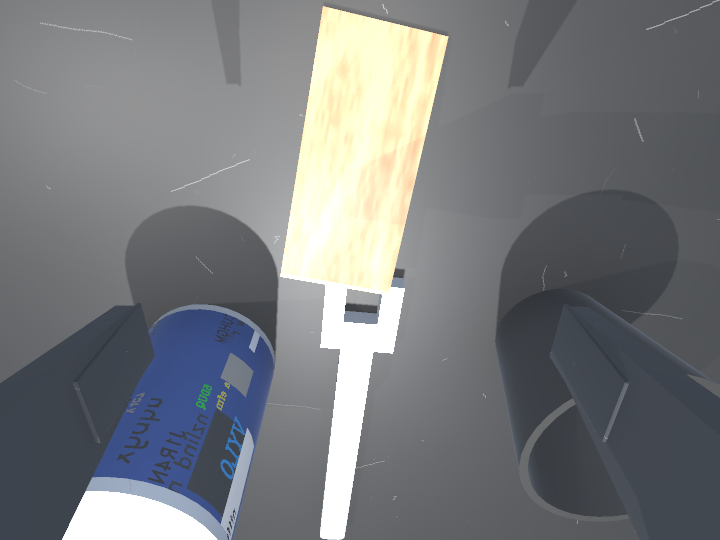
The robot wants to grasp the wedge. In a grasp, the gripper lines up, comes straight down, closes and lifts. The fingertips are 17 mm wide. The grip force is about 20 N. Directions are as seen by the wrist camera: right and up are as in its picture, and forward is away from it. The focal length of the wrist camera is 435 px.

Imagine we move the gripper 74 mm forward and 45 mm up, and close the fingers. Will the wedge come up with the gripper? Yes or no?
No
